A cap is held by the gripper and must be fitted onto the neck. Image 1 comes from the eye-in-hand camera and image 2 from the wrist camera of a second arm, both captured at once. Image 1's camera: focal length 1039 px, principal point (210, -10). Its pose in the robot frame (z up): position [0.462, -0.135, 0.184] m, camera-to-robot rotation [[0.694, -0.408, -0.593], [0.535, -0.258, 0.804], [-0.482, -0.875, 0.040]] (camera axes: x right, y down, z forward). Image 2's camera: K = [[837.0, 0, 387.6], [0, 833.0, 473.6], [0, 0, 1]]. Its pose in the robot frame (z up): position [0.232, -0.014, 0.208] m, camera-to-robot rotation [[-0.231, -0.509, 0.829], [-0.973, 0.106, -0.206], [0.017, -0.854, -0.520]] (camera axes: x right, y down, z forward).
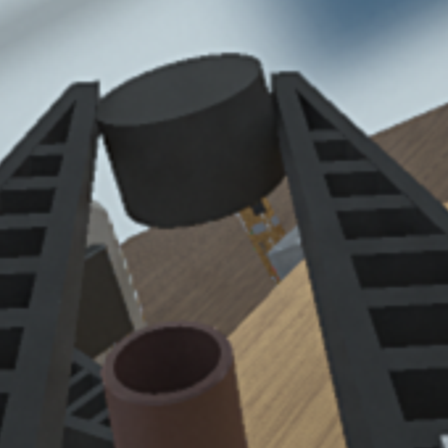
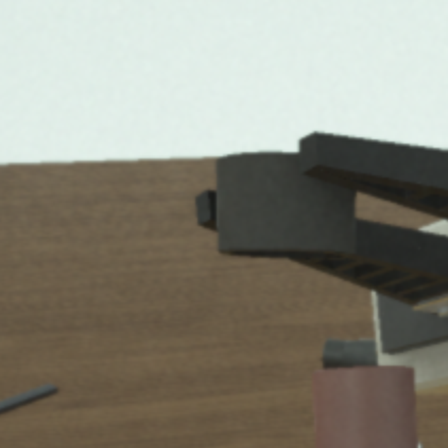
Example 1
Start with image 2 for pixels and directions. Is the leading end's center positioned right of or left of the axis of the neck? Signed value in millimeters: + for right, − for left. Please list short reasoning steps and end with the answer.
Leading end at (287, 255), neck at (363, 369)
Gap along the axis ≈ 19.5 mm
Pushed straight on, it lands at (293, 372)
Its miss has a component of 69.6 px left
Scale that way ≈ 5.97 px/mm
Offset = 69.6 / 5.97 = 11.7 mm
Answer: -11.7

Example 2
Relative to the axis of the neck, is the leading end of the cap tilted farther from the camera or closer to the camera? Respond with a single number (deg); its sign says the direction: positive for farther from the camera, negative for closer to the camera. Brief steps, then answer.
Leading end at (287, 255)
10 mm back along its center line: (286, 192)
If it were straight, that would be at (283, 193)
The difference has a component of 2.1 px closer to the camera
At about 1.66 px/mm, that's 2.1 / 1.66 = 1.3 mm
Its tail end leans asin(1.3 / 10) = 7° that way, so its leading end points farther from the camera
Answer: 7

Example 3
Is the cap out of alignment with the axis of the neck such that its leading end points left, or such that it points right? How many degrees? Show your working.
Leading end at (287, 255)
10 mm back along its center line: (286, 192)
If it were straight, that would be at (283, 193)
The difference has a component of 3.4 px right
At about 6.11 px/mm, that's 3.4 / 6.11 = 0.6 mm
Its tail end leans asin(0.6 / 10) = 3° that way, so its leading end points left
Answer: Left, 3°

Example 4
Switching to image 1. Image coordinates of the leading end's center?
(206, 185)

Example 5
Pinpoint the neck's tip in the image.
(167, 358)

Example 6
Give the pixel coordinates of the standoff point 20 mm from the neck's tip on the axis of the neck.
(144, 221)

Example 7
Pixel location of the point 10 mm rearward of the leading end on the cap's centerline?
(186, 117)

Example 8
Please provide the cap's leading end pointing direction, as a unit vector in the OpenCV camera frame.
[0.26, 0.94, 0.23]

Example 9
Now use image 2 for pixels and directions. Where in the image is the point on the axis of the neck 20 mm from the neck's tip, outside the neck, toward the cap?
(357, 249)

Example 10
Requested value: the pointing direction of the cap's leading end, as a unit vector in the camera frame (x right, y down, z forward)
[-0.02, 0.98, 0.19]

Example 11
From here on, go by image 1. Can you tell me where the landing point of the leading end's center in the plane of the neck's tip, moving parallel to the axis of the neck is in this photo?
(225, 313)
